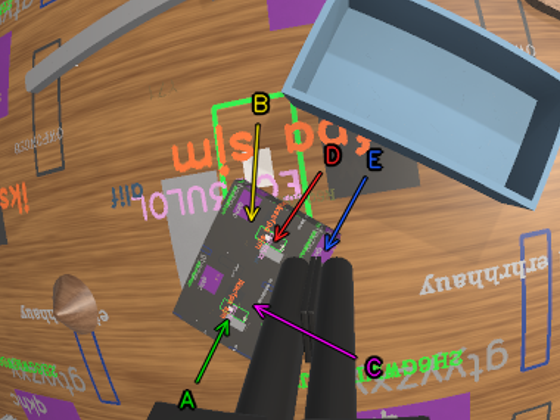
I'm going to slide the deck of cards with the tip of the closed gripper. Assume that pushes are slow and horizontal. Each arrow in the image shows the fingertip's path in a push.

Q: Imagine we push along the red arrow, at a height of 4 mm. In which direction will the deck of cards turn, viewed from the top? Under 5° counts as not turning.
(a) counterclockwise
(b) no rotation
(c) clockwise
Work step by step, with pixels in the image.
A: The push goes from (320, 173) to (275, 239).
In the image, it goes mostly down.
The center of mass is at (252, 276).
The push's line passes through the center of mass.
Pushing down, through the center of mass, slides it with almost no turn.
Answer: b
